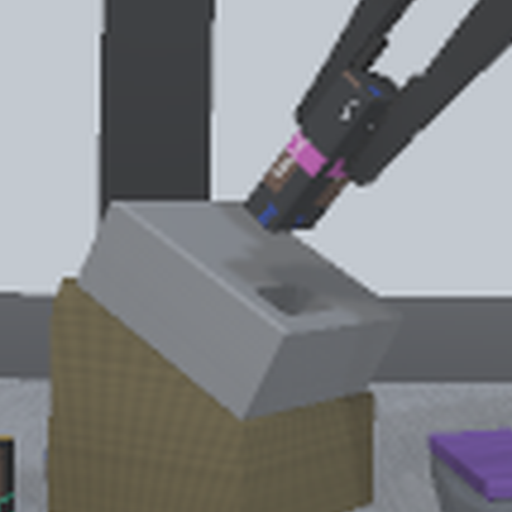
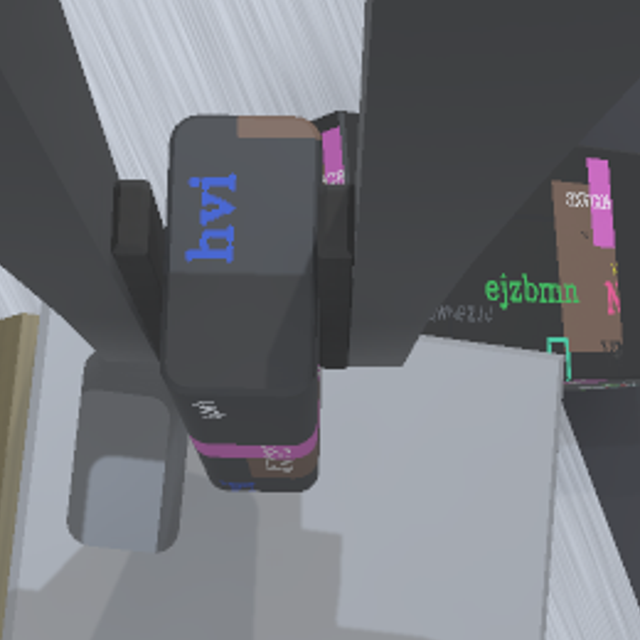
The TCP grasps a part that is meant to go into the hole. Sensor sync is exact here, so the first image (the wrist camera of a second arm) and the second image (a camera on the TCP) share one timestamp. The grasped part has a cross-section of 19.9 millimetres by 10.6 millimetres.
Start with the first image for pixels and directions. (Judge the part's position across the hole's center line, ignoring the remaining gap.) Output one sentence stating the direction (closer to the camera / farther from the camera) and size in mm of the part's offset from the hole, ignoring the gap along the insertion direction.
The part is 1 mm farther from the camera.
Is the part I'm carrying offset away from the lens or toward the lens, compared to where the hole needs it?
It's offset away from the lens.
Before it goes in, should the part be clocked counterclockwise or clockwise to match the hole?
clockwise
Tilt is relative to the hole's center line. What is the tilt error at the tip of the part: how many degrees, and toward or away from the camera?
7° away from the camera
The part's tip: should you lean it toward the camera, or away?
toward
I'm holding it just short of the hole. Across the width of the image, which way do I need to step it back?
To the right.
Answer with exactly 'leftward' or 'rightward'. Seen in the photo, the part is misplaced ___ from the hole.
leftward
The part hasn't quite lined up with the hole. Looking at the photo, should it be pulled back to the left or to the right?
It should be pulled back to the right.
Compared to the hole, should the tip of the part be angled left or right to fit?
Right.
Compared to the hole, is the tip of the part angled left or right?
Left.
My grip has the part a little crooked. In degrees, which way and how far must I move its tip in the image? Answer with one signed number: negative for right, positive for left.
-11°
